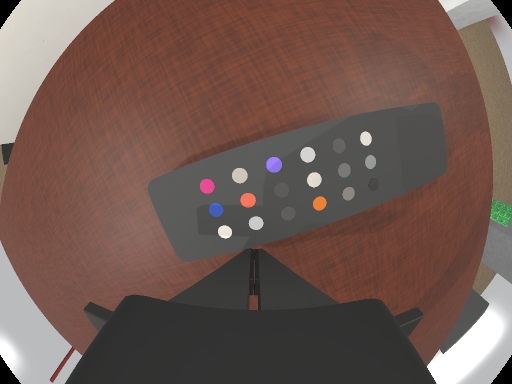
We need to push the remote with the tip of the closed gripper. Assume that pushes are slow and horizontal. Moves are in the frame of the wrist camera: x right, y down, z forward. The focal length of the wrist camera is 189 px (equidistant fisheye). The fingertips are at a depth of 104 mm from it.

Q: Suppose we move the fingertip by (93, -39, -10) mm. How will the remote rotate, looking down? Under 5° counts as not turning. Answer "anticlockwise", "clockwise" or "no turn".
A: no turn
